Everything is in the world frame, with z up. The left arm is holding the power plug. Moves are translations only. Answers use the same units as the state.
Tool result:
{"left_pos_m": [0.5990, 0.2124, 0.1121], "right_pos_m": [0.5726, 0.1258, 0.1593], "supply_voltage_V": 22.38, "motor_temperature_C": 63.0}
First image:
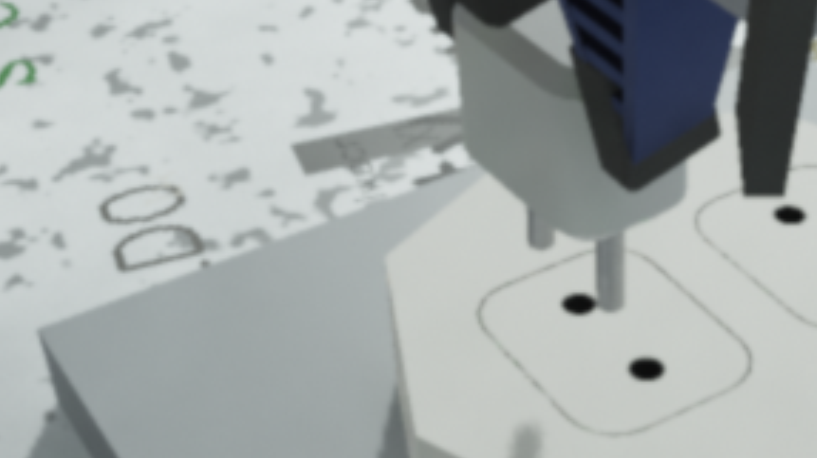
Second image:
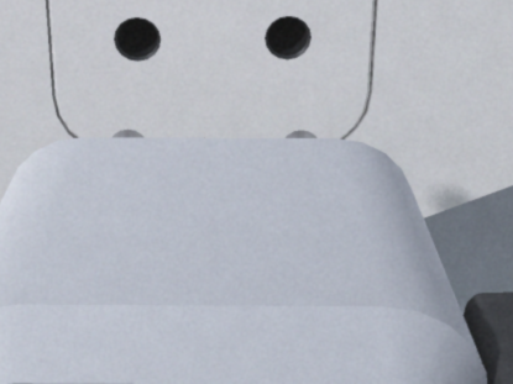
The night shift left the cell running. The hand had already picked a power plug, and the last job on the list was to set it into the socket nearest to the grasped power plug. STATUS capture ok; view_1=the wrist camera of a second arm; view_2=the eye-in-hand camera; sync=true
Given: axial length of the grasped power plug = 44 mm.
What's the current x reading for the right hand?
0.5726 m
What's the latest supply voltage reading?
22.38 V
